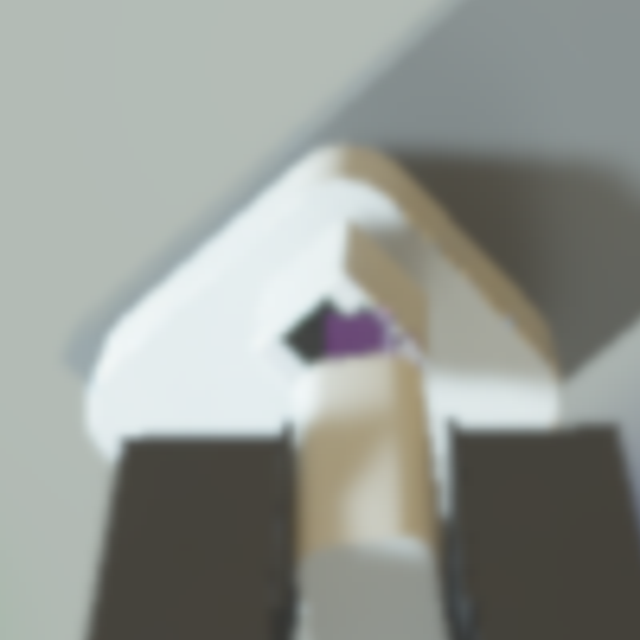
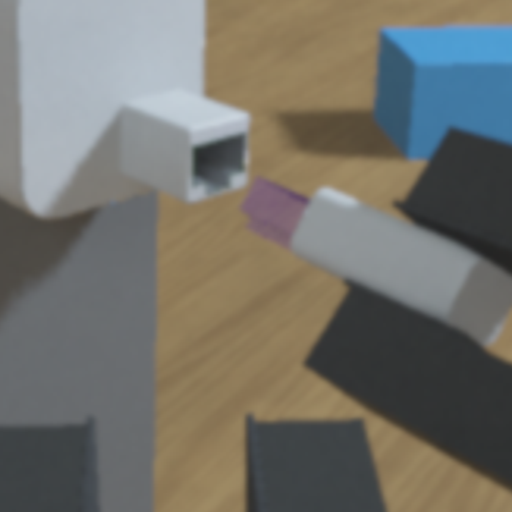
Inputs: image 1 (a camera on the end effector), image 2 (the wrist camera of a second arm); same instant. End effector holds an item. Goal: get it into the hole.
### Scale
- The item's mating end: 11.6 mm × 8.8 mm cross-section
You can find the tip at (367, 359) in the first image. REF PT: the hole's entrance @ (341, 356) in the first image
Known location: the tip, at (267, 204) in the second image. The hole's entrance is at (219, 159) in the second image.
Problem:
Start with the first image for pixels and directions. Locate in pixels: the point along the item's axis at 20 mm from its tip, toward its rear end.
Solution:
(369, 451)

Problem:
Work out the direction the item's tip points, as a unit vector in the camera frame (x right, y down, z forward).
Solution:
[0.01, -0.29, 0.96]

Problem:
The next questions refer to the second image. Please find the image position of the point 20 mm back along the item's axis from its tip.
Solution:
(349, 241)

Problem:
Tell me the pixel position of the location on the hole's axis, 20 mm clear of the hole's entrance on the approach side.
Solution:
(299, 191)

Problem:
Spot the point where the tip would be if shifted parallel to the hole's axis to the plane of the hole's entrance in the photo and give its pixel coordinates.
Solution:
(223, 185)

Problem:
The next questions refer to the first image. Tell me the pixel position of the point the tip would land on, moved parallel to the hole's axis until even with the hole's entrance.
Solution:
(369, 319)

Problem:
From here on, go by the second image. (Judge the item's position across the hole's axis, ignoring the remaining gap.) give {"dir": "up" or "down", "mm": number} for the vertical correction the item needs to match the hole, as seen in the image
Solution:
{"dir": "up", "mm": 4.0}

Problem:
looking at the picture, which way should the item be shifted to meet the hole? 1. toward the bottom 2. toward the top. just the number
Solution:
2

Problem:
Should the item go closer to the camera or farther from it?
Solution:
Closer

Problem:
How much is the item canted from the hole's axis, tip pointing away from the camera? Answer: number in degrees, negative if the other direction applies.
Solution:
3

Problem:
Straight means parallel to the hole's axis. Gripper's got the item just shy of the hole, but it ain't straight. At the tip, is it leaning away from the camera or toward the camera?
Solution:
Away

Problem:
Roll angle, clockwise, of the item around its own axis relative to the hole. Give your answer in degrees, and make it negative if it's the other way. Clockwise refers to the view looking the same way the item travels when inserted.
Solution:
34

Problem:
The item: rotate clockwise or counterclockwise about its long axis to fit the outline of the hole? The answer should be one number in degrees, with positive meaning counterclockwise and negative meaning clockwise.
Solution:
34

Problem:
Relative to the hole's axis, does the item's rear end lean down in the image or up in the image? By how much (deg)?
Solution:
Down, 1 degree

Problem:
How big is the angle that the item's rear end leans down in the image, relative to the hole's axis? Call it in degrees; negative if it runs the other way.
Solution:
1

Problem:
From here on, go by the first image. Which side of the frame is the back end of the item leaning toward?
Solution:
Right

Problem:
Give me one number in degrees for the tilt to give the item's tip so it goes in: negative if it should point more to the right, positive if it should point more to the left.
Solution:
-2°

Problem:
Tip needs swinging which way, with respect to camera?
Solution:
Away from the camera.

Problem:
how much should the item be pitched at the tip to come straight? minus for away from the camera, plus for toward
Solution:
-2°
